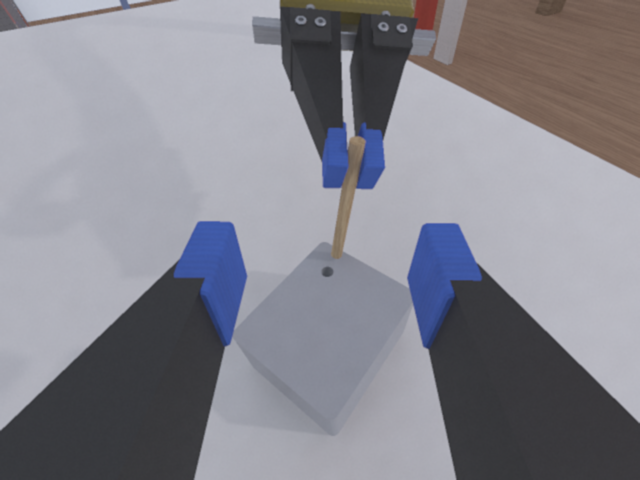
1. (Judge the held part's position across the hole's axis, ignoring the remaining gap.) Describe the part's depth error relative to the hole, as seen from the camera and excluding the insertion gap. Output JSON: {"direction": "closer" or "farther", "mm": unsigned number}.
{"direction": "farther", "mm": 9.4}

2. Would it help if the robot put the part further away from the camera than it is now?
No

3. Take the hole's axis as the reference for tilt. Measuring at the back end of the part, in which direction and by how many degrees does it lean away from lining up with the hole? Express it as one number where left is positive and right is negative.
-7.6°

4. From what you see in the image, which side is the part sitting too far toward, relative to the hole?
The right

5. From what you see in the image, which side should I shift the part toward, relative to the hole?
The left

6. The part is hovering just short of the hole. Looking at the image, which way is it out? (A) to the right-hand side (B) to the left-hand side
A
